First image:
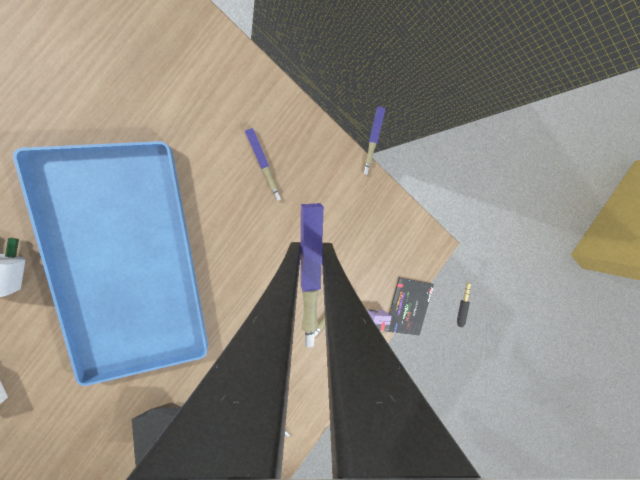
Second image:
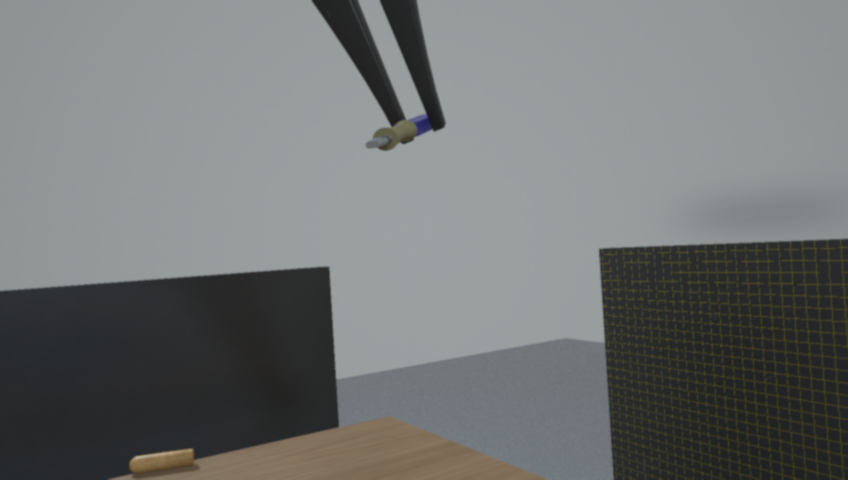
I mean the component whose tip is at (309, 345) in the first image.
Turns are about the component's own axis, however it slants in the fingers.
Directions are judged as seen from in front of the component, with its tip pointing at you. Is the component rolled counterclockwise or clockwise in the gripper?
Clockwise
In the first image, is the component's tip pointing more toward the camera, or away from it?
Away
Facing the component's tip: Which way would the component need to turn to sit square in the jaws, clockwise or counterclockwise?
Counterclockwise
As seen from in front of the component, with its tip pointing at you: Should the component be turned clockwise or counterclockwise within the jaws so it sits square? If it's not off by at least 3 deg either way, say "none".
Counterclockwise
